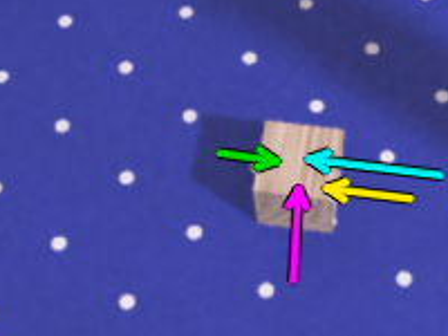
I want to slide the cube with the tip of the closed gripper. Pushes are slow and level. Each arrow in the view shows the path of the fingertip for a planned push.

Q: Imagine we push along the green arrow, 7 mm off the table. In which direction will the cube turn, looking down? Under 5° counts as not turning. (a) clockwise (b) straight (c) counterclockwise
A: a
